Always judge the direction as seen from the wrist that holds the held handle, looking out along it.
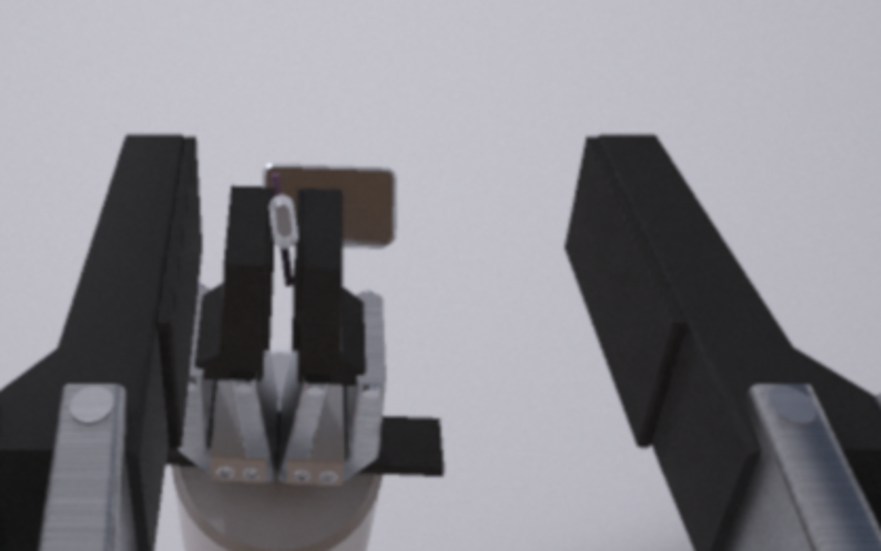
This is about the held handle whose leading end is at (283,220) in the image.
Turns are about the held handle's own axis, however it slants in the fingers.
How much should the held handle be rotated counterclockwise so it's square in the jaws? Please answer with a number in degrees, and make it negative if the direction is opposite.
10
